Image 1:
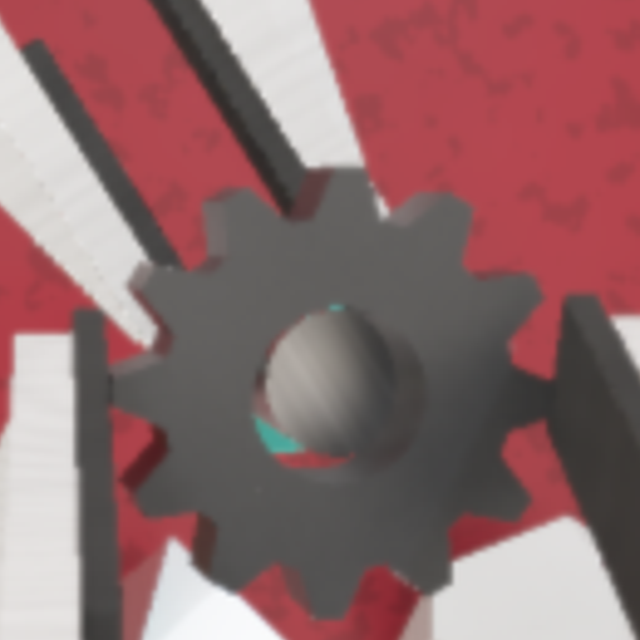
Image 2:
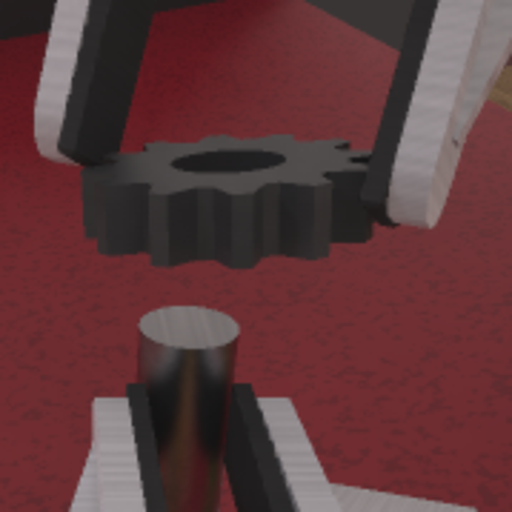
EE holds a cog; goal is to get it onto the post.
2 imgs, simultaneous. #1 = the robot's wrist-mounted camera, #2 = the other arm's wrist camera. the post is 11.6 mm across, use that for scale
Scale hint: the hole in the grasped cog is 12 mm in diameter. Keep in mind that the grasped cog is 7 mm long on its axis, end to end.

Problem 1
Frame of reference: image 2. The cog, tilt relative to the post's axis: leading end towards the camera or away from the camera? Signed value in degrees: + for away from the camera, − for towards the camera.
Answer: -6

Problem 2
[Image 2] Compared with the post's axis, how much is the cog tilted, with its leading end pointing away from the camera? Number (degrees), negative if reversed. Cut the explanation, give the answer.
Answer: -6

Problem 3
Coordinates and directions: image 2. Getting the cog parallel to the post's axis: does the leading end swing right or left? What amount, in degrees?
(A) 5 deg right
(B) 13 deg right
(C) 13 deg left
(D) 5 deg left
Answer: D

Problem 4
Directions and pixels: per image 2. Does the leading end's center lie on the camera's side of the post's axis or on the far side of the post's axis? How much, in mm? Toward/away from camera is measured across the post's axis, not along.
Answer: Camera's side, 1.9 mm

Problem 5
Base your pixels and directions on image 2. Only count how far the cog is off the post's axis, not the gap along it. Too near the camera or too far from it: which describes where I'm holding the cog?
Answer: Too near the camera.

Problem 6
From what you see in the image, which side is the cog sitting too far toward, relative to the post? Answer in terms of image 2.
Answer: The right

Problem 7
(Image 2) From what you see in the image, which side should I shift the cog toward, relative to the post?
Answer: The left

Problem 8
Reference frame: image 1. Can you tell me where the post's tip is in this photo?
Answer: (340, 383)

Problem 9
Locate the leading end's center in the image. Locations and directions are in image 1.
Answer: (313, 385)

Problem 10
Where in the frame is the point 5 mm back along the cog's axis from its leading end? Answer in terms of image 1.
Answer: (331, 393)

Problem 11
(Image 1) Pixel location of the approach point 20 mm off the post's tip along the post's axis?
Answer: (383, 397)

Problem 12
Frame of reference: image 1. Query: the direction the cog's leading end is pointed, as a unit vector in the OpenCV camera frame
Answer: [-0.09, -0.13, 0.99]

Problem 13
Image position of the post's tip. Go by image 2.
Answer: (189, 326)

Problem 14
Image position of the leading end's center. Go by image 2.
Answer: (227, 228)

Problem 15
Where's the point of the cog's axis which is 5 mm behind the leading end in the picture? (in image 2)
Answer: (227, 181)

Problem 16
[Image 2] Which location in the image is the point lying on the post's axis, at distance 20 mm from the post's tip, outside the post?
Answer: (203, 154)

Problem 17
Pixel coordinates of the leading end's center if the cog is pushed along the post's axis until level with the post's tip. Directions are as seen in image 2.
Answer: (217, 335)

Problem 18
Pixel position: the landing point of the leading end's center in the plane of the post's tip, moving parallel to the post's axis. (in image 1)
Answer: (292, 378)

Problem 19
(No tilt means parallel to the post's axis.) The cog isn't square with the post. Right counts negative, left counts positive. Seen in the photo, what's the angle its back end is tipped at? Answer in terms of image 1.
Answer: -7°

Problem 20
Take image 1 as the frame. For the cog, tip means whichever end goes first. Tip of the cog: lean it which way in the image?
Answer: Right

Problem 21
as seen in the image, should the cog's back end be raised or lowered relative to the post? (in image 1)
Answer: it should be raised.
